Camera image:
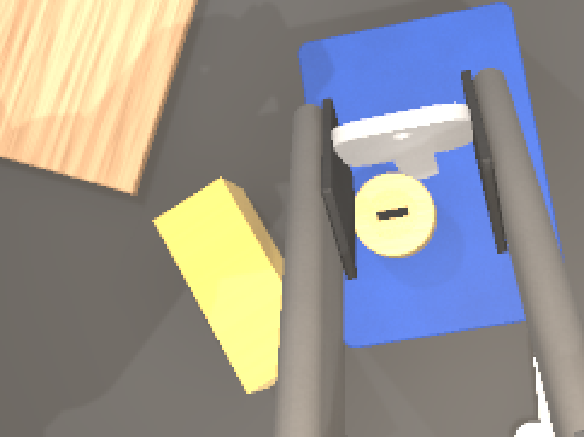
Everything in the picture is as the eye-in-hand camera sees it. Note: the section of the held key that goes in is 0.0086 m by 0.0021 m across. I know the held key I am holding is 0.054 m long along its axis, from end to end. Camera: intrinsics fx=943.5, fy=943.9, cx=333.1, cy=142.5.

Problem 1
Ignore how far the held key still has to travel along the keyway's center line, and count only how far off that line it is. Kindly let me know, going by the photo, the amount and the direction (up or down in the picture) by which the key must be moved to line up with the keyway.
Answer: Down, 2.4 mm
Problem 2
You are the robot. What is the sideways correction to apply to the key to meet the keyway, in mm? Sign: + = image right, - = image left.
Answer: -12.5 mm
